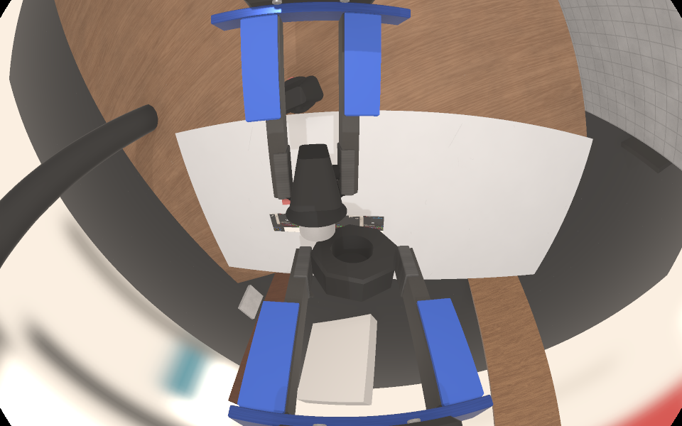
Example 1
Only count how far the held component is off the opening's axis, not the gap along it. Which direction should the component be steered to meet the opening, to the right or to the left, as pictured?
It should be steered to the right.

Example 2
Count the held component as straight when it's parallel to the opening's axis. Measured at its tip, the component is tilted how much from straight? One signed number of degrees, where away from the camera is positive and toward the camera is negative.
-3°

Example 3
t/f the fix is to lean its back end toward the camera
true

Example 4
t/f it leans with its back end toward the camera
false

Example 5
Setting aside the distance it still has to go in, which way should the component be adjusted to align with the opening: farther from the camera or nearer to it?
Nearer

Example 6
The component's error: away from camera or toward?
Away from the camera.
